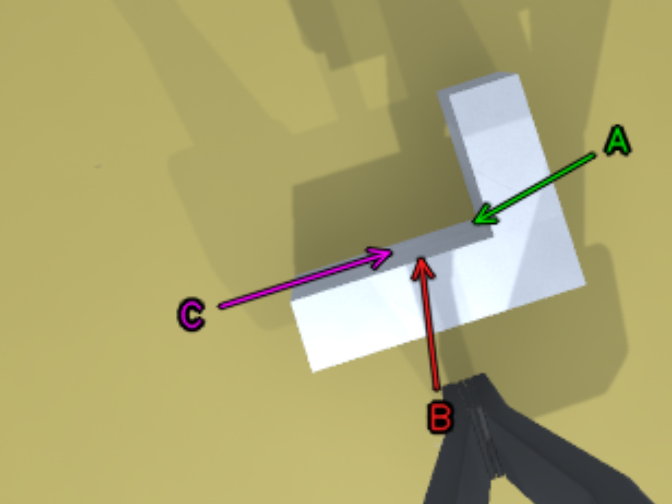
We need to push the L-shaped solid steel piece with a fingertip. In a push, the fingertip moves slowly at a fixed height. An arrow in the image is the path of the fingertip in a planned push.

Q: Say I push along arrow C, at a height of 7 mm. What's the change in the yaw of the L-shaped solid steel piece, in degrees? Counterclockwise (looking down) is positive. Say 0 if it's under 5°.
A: 0
